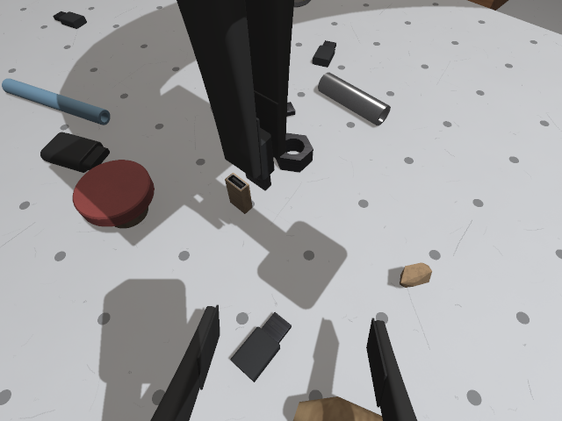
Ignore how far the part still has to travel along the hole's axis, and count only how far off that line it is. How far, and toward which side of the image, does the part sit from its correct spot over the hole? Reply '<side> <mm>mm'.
right 11.6mm

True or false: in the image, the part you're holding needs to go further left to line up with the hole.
True

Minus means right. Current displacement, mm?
-11.6 mm

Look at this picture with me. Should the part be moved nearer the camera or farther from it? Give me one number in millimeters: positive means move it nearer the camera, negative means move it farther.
-39.6 mm

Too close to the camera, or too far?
Too close.
